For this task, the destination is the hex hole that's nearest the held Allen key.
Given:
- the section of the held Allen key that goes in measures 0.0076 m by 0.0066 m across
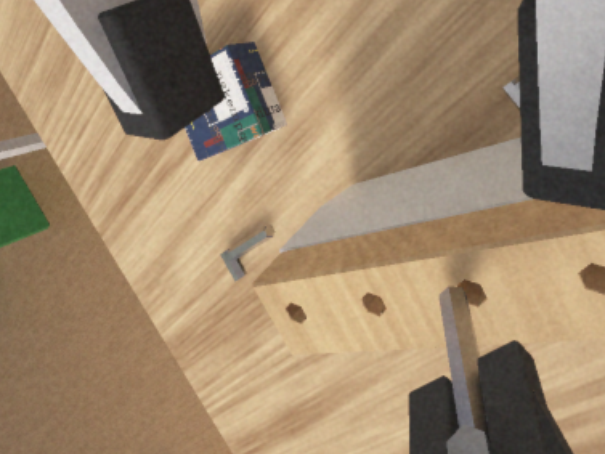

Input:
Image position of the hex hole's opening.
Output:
(471, 293)
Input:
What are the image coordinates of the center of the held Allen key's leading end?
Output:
(452, 294)
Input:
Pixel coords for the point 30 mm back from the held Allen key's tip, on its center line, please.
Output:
(477, 427)
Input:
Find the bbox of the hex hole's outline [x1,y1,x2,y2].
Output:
[456, 280, 486, 305]
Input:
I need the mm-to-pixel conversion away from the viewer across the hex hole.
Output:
2.9
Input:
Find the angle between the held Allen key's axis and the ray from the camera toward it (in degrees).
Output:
51°
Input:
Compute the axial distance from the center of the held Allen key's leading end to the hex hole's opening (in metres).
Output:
0.003 m
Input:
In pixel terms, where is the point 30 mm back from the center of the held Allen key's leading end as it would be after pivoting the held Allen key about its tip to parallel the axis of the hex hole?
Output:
(410, 407)
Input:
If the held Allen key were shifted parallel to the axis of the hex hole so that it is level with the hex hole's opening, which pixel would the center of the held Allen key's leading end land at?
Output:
(455, 286)
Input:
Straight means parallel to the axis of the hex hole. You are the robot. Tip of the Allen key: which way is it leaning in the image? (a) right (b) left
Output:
b
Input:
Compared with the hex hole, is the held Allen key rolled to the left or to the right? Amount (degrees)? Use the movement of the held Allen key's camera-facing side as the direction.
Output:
right, 9°
